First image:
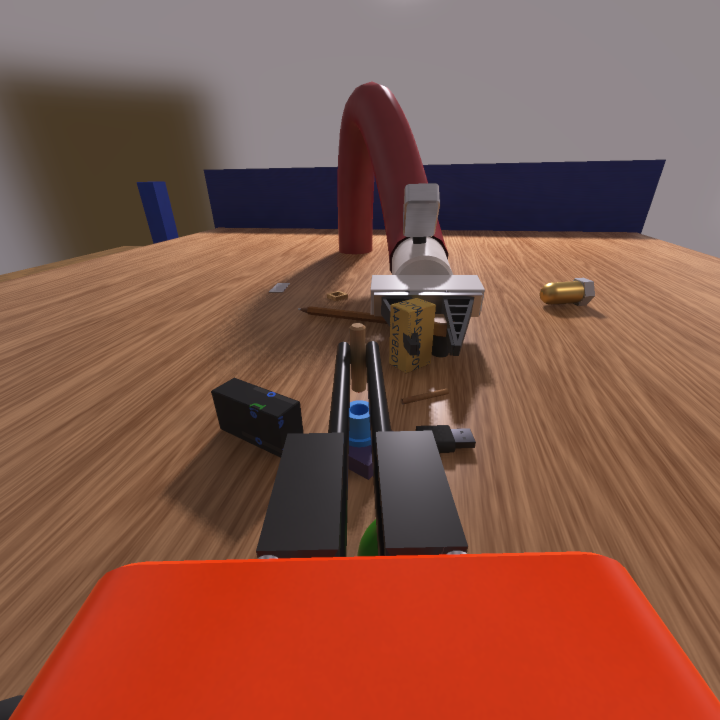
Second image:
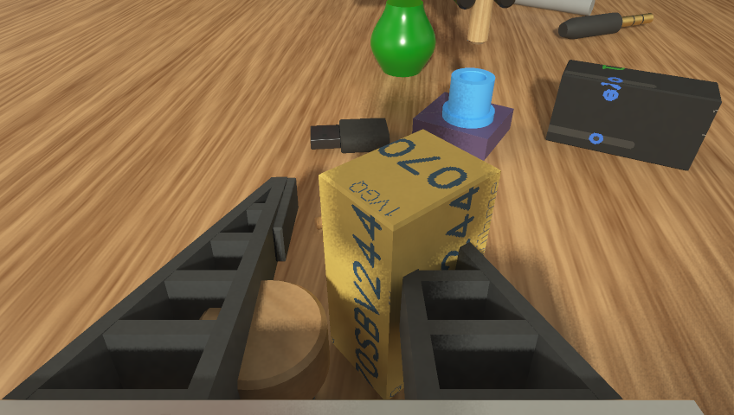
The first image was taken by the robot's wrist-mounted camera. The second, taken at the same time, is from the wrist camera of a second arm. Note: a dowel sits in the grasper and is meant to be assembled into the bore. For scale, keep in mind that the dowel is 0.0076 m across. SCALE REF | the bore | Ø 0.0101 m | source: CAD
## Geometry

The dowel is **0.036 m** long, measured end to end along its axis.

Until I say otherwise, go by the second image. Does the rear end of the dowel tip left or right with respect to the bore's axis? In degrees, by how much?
0°

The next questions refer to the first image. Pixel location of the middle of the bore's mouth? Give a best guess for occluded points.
[359, 409]

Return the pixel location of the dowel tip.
[358, 389]

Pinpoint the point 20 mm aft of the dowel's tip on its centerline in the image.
[358, 355]

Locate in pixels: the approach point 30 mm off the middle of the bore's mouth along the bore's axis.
[358, 360]

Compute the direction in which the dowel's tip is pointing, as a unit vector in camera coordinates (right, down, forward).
[0.02, 0.88, 0.47]

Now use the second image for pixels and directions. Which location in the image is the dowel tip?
[477, 42]

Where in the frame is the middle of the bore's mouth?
[473, 76]

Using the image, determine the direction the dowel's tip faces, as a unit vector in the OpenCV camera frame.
[0.00, 0.80, 0.60]

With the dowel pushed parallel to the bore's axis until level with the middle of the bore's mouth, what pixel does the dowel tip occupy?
[472, 75]

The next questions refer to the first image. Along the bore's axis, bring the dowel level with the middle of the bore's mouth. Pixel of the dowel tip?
[359, 410]
